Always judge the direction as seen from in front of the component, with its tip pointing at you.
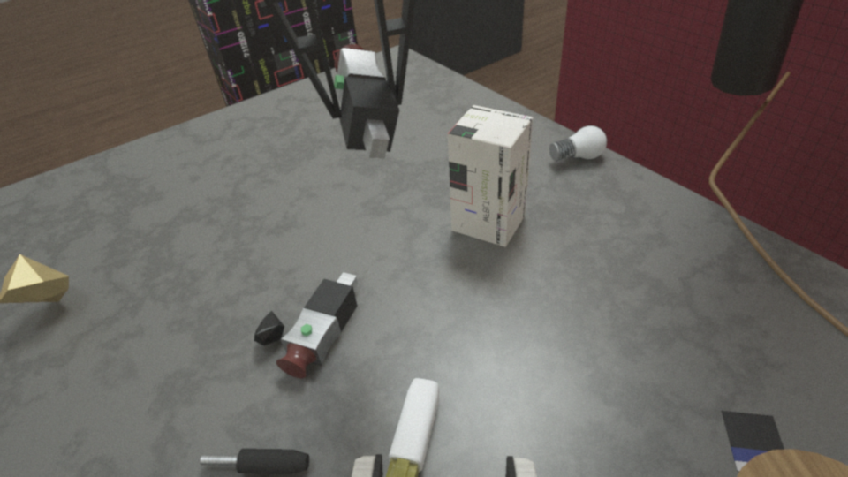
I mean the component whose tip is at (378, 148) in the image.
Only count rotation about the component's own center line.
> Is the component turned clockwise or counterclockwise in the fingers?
Clockwise
